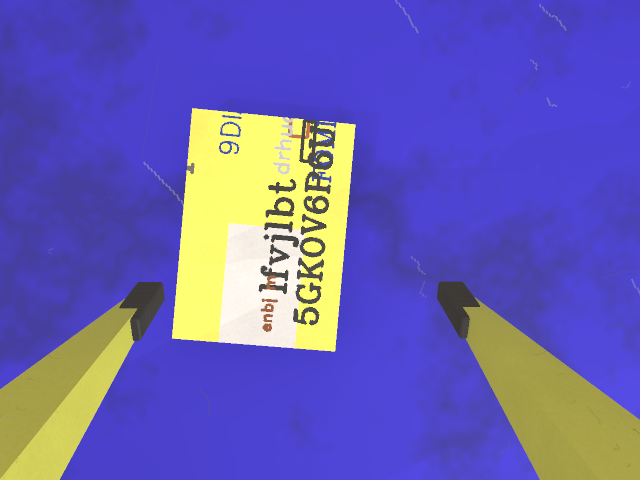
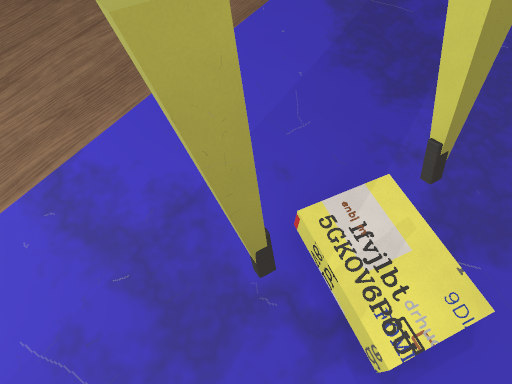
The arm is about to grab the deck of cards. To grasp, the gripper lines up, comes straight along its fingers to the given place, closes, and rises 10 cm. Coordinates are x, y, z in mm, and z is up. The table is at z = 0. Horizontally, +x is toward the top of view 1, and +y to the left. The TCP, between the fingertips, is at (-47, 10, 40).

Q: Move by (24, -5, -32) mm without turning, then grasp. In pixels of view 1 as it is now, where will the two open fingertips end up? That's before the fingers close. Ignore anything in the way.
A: (200, 222) and (426, 223)

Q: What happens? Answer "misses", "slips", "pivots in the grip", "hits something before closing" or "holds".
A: hits something before closing
